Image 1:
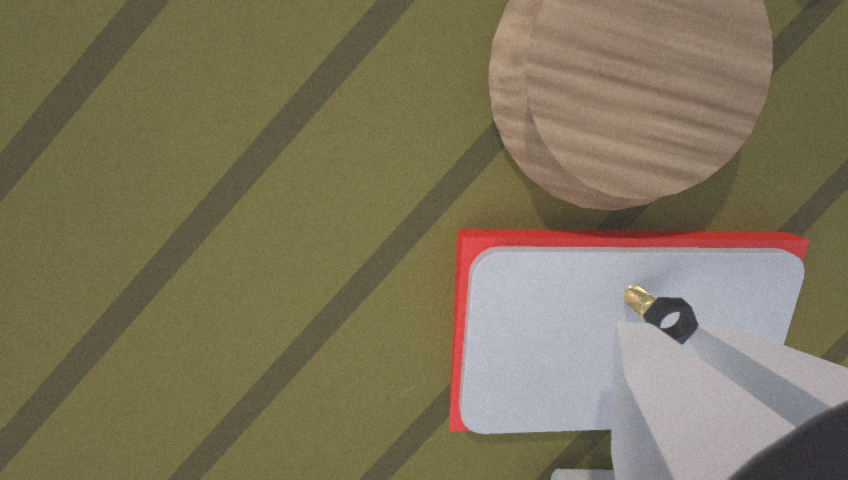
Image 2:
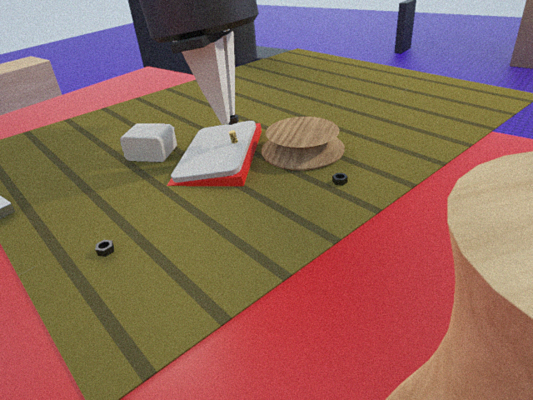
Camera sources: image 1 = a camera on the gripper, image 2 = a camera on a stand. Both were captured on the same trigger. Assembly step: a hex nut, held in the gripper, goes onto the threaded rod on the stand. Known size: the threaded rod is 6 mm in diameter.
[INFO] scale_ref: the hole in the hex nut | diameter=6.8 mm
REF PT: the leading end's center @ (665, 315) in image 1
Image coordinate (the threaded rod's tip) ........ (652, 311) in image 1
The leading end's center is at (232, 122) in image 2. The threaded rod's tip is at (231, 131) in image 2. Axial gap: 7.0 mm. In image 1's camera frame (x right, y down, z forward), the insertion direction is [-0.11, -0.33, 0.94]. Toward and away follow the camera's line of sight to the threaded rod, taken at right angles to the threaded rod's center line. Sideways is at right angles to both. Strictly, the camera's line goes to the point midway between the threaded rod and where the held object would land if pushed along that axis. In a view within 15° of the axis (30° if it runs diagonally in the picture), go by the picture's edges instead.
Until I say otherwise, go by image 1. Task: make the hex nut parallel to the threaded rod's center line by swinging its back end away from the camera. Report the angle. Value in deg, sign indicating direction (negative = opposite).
4
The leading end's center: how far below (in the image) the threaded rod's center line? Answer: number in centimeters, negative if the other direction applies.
-0.14
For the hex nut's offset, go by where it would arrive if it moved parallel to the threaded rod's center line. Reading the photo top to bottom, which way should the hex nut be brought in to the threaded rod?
Toward the bottom
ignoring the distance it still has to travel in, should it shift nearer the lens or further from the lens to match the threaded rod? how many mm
further from the lens, 2.4 mm
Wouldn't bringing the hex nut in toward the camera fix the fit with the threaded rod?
No
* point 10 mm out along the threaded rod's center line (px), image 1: (673, 331)
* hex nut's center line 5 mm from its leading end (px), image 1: (675, 325)
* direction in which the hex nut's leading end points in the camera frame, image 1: [-0.02, -0.32, 0.95]
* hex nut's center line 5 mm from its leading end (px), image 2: (231, 117)
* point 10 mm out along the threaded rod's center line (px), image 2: (228, 120)
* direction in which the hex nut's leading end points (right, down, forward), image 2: [0.19, 0.87, 0.46]
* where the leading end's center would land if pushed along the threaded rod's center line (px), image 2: (235, 130)
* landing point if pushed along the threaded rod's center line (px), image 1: (650, 302)
